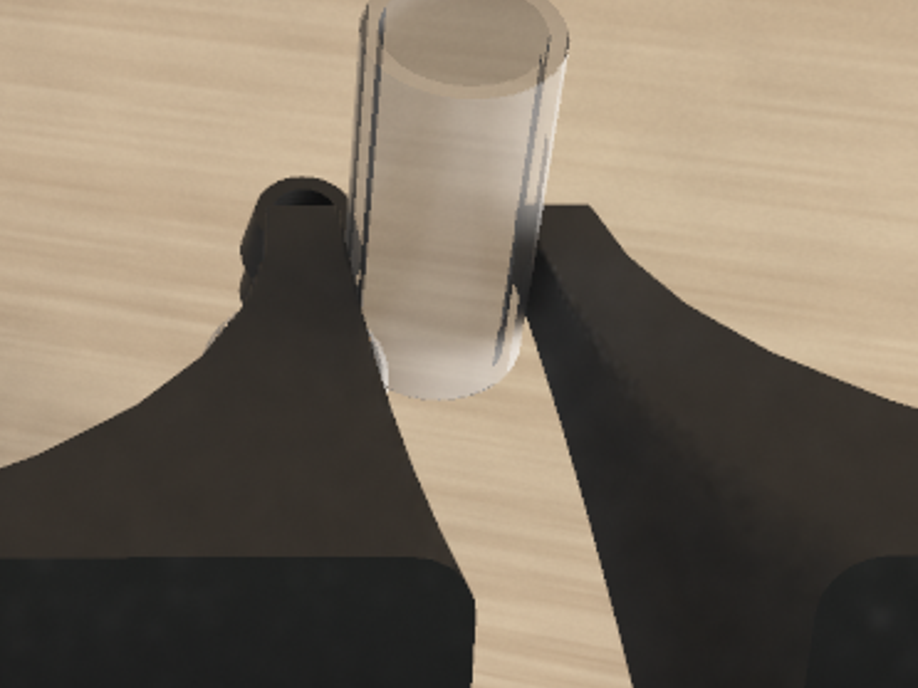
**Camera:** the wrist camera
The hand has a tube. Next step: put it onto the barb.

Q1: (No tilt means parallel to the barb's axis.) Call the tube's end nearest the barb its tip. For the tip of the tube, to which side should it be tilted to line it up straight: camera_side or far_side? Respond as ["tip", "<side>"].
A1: ["tip", "far_side"]
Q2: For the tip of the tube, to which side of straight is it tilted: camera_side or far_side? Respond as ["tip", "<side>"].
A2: ["tip", "camera_side"]
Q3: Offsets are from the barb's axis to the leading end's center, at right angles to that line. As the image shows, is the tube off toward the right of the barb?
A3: Yes
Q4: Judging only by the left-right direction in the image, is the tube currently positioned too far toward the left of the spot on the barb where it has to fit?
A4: No
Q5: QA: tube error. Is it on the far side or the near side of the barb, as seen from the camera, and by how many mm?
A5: Near side, 16.1 mm
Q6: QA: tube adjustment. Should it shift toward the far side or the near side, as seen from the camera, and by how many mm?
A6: Far side, 16.1 mm
